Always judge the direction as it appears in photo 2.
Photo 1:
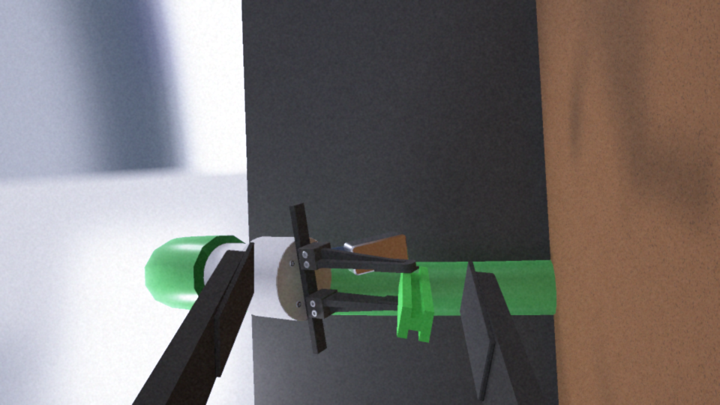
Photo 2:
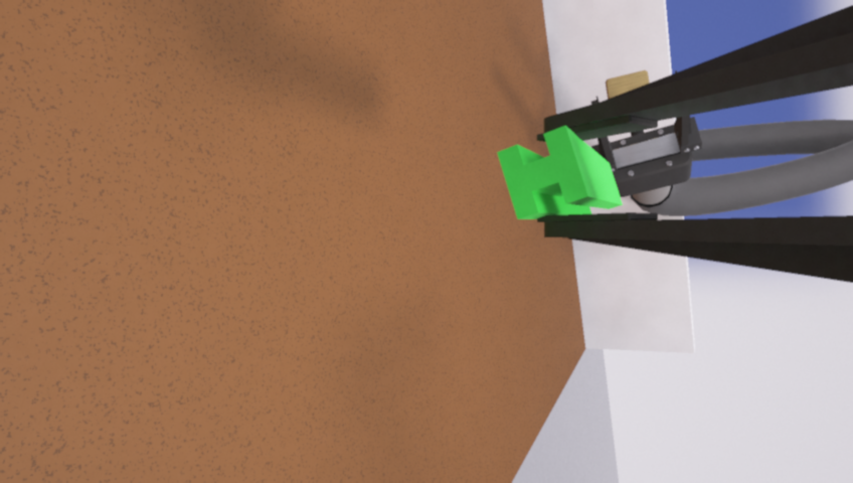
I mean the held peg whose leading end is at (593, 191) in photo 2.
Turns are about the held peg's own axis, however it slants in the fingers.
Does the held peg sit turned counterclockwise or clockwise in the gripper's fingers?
Counterclockwise
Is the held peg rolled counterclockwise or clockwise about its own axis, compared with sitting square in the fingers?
Counterclockwise
